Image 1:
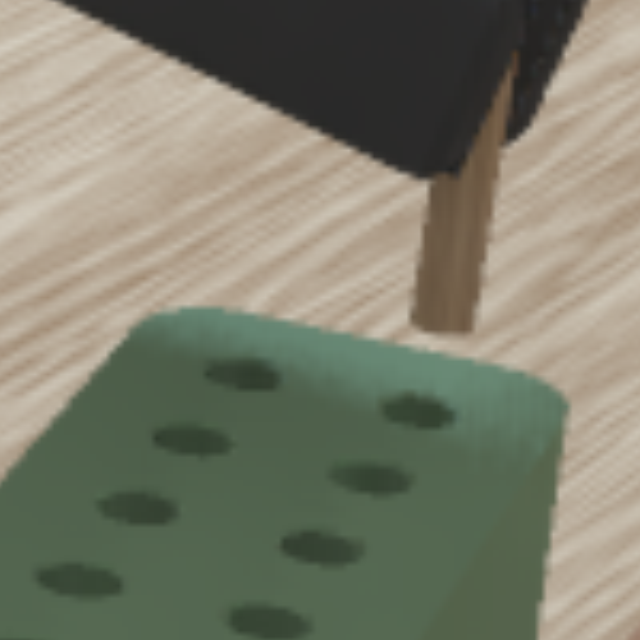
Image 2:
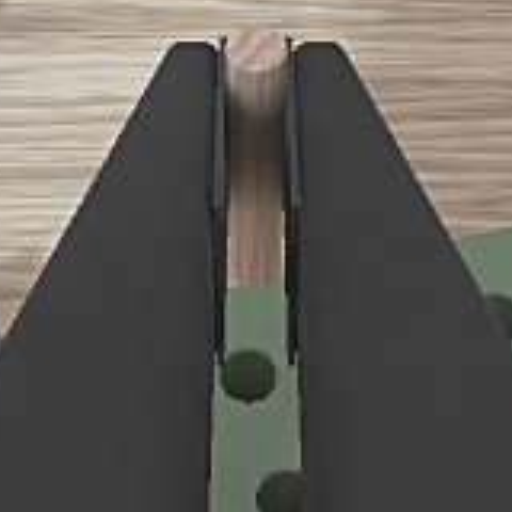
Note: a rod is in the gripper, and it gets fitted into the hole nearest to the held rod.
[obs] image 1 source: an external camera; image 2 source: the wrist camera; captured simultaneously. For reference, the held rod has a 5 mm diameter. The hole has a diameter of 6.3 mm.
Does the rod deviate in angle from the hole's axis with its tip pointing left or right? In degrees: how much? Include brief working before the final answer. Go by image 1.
Tip at (441, 324)
10 mm back along its center line: (460, 201)
If it were straight, that would be at (457, 203)
The difference has a component of 3.4 px right
At about 13.23 px/mm, that's 3.4 / 13.23 = 0.3 mm
Its top leans asin(0.3 / 10) = 2° that way, so its tip points left
So: 2° left
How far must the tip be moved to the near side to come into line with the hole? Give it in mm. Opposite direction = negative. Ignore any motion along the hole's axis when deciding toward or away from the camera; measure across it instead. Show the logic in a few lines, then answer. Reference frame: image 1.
Image 1: tip at (441, 324), hole at (371, 475)
Image 2: tip at (256, 267), hole at (248, 374)
Let g be the gap along the axis, d the offset away from image 1's camera, and s the offset to the right in image 1
s ≈ 3.9 mm
In image 1 it looks 12.1 mm out along the axis: 0.92 g + 0.4 d = 12.1
In image 2 it looks -0.3 mm across the axis (right is positive): -0.84 d - 0.54 s = -0.3
Solving: g = 14.1 mm, d = -2.2 mm
So: -2.2
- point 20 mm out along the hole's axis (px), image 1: (400, 236)
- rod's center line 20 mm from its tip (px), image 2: (256, 144)
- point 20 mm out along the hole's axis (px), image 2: (258, 274)
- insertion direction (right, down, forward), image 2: [-0.05, 0.60, 0.79]
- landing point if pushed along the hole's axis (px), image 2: (249, 337)
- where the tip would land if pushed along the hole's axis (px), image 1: (420, 493)
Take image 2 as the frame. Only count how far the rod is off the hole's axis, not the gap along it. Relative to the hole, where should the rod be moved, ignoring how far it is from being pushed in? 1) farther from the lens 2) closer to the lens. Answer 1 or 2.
2
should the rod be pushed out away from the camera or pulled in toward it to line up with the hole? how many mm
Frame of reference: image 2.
pulled in toward the camera, 4.5 mm
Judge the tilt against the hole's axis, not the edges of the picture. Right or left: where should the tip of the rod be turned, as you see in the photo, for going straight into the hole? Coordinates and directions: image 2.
left
